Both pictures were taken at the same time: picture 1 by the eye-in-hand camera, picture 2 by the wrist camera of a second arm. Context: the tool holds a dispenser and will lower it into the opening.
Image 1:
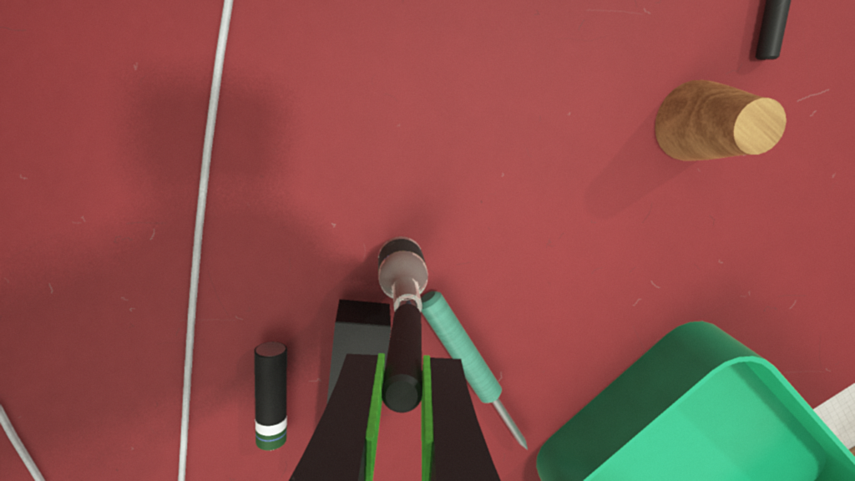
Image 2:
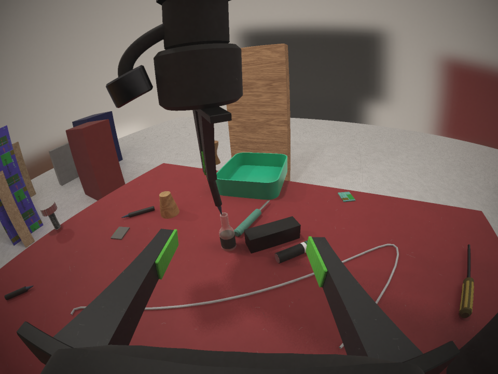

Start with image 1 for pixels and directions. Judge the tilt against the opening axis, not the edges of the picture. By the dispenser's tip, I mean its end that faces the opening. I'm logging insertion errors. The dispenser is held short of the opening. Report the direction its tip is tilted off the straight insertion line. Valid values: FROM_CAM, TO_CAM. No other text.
FROM_CAM
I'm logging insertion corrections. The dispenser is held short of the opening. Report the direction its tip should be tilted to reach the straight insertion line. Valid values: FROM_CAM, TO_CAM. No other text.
TO_CAM
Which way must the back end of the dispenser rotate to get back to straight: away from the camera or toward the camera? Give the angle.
Away from the camera, 8.3°
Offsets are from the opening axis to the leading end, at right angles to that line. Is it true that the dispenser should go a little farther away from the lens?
Yes
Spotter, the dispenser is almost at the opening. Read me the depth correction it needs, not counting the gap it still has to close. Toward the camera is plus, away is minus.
-2.6 mm
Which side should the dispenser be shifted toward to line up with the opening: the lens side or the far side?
the far side
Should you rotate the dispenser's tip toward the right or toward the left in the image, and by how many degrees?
Toward the left, 3.9°
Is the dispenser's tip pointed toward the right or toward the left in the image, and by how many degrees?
Toward the right, 3.9°
